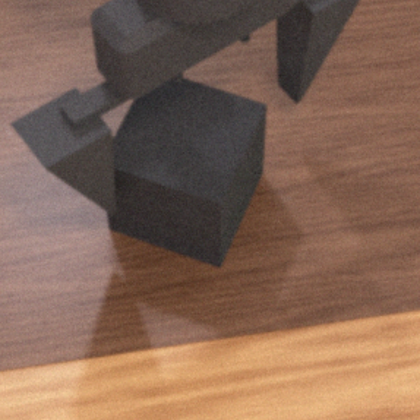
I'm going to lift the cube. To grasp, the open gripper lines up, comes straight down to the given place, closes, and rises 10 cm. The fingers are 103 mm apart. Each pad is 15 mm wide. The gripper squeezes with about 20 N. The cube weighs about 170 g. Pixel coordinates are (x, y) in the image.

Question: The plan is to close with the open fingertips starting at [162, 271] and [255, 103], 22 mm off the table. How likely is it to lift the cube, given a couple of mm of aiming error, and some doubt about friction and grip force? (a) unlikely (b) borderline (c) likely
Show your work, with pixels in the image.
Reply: Way in: clear.
The fingers overlap it by 35 mm from their tips.
Width at the pads: 58 mm
Once gripped, the pads press on it head-on.
Weight: about 170 g
Center of mass: [185, 168], 13 mm horizontally from the middle of where it's gripped
The pads can hold that.
Answer: c
